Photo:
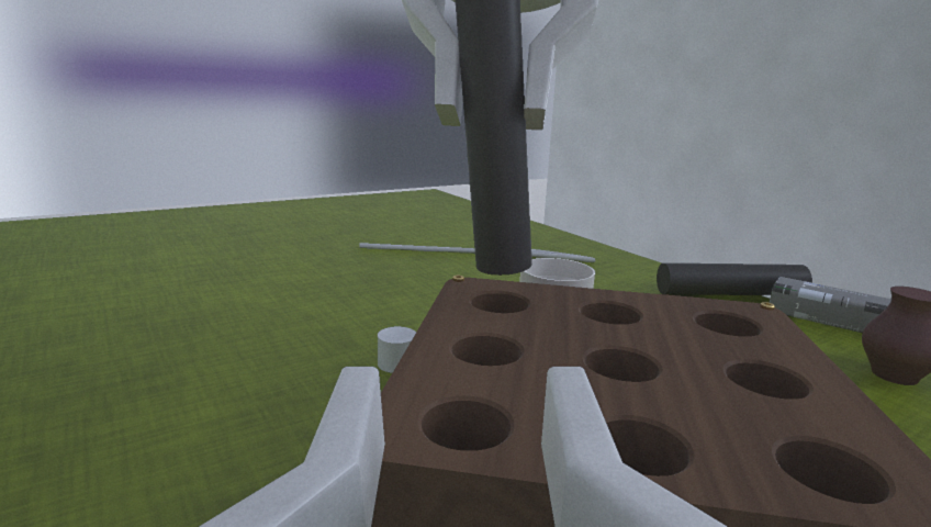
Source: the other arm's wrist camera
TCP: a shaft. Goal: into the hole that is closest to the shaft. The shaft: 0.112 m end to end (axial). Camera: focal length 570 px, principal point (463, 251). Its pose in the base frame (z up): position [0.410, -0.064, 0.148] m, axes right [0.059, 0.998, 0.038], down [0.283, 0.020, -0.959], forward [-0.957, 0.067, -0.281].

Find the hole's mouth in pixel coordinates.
(499, 301)

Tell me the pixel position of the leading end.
(504, 265)

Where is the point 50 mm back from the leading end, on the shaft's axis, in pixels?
(496, 149)

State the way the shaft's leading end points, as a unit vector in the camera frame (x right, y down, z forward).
[0.08, 0.94, 0.32]

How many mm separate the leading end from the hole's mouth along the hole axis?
17.8 mm

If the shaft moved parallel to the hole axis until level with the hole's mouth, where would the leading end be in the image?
(501, 303)

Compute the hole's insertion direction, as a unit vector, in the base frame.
[0.00, 0.00, -1.00]

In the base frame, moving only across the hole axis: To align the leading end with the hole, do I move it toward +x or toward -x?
-x

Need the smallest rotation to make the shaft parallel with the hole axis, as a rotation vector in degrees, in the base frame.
[-7, -2, 0]

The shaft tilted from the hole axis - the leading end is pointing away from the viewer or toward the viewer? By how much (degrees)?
Away, 3°

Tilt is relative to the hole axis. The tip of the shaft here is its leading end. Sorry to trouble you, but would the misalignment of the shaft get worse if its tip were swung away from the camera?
Yes

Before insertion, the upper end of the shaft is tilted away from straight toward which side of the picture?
Left

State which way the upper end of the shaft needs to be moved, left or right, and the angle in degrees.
Right, 7 degrees

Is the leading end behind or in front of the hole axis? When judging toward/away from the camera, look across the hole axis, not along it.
In front

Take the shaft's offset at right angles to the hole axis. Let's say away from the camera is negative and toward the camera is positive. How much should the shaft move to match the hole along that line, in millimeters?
-2.4 mm

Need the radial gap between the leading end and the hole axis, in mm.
2.6 mm
